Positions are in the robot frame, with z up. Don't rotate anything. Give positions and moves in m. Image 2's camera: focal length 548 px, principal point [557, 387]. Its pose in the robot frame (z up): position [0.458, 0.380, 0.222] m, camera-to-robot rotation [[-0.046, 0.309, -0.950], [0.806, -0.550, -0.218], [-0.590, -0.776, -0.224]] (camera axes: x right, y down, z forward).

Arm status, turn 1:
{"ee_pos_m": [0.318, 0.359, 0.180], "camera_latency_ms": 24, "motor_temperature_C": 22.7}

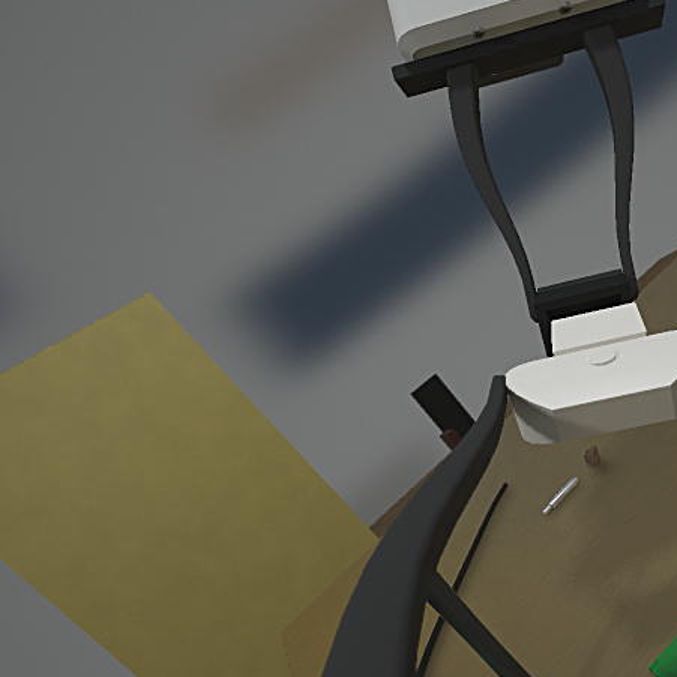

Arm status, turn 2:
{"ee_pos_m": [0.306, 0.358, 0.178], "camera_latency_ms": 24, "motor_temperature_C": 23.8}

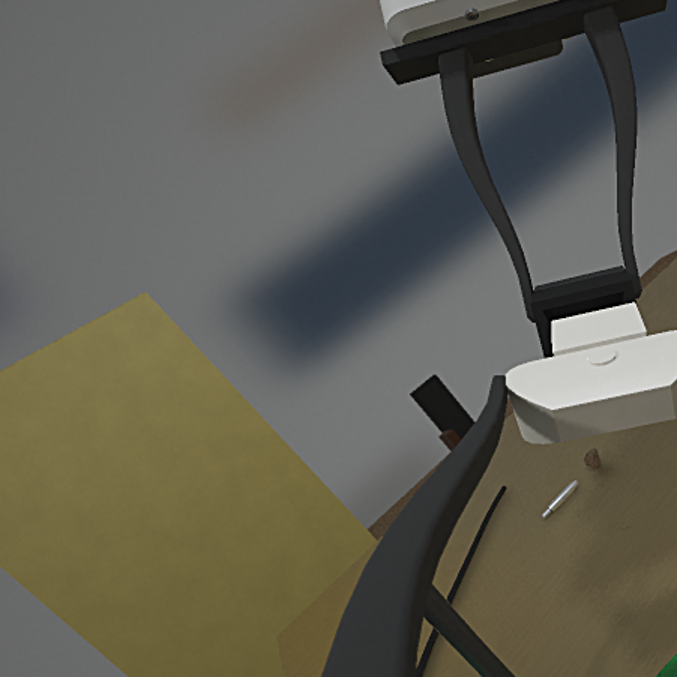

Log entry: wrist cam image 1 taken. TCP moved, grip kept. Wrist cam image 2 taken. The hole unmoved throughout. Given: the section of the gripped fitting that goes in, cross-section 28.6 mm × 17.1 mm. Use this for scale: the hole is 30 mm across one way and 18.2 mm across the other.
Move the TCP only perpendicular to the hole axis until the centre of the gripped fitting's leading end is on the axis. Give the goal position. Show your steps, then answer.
Now at [0.306, 0.358, 0.178]
Move by [0.000, -0.002, 0.002]
x: 0.306 + 0.000 = 0.306
y: 0.358 - 0.002 = 0.356
z: 0.178 + 0.002 = 0.180
=> [0.306, 0.356, 0.180]
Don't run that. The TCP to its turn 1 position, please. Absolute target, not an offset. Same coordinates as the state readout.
[0.318, 0.359, 0.180]
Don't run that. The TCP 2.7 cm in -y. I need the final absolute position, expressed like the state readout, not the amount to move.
[0.306, 0.331, 0.178]
